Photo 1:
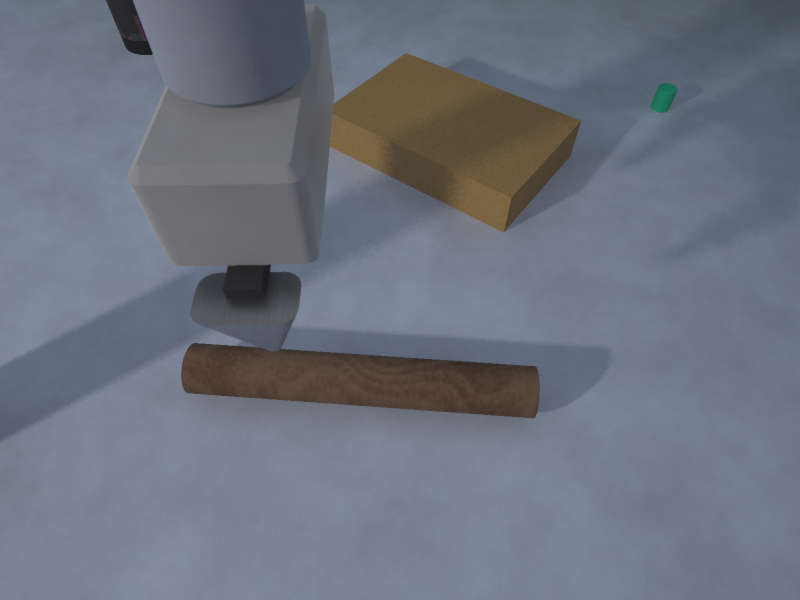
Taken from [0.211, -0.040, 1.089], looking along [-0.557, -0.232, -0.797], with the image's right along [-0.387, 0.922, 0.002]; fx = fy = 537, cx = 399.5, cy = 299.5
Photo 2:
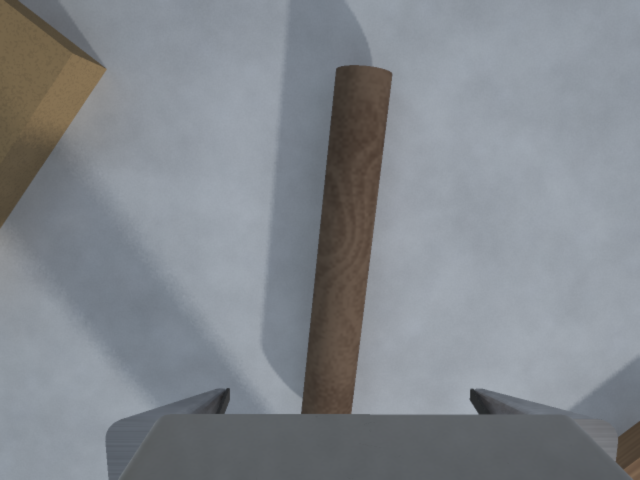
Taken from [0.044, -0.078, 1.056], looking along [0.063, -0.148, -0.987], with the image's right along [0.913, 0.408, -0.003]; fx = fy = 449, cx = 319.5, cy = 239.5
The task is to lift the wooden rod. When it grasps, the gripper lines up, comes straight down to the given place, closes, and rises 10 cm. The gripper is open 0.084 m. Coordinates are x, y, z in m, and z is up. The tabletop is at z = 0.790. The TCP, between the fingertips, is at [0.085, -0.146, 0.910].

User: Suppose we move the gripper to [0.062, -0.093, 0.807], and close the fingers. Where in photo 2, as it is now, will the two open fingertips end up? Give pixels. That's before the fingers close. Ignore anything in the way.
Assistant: [265, 205] and [416, 205]

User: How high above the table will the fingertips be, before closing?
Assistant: 0.017 m

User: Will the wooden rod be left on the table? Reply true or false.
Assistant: false

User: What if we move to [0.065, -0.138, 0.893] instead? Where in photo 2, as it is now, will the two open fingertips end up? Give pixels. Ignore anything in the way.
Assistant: [199, 335] and [418, 335]
